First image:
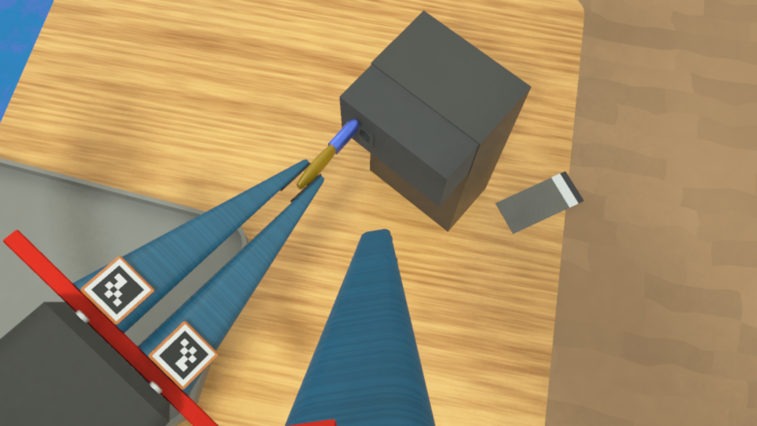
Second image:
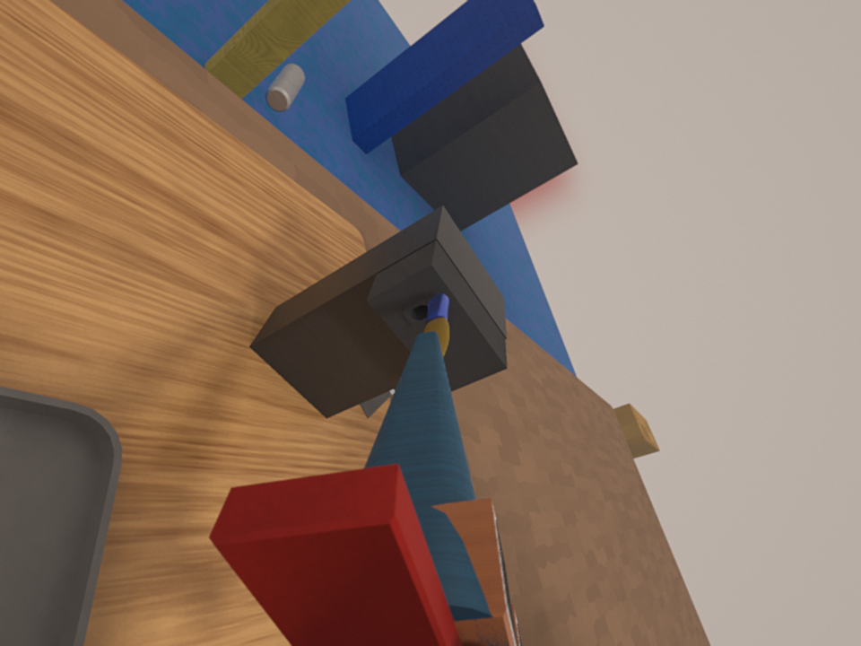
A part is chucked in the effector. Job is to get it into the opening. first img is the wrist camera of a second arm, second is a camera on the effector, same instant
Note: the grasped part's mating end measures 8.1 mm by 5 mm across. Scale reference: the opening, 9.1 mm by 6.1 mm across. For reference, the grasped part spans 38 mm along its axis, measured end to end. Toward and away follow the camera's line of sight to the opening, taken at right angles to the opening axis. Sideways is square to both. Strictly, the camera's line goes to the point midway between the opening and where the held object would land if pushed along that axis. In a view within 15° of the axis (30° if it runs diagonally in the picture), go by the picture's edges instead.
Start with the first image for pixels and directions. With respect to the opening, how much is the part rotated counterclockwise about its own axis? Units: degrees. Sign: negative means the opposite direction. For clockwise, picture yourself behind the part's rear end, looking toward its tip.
-3
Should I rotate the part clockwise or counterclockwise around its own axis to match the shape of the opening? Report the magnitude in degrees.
3° counterclockwise
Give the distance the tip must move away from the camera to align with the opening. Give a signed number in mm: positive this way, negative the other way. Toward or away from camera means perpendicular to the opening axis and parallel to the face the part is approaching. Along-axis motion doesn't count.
9.5
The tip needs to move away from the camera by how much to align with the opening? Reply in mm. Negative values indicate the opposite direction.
9.5
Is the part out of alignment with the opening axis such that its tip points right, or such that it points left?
Left
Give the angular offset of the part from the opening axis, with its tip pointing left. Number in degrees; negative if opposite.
2
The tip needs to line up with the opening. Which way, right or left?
Right
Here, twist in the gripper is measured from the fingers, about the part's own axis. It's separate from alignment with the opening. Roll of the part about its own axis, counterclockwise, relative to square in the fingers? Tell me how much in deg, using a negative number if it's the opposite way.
19
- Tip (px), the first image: (356,122)
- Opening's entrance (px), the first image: (364,136)
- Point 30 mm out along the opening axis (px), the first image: (318,183)
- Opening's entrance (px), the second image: (420,313)
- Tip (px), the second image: (439,297)
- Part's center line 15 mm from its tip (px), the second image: (436,321)
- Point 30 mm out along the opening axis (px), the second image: (410,362)
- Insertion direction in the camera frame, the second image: [0.09, -0.58, 0.81]
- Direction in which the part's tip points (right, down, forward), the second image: [0.08, -0.61, 0.79]
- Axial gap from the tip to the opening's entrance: 1.7 mm
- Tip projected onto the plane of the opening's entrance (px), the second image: (439,295)
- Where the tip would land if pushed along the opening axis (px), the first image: (358,120)
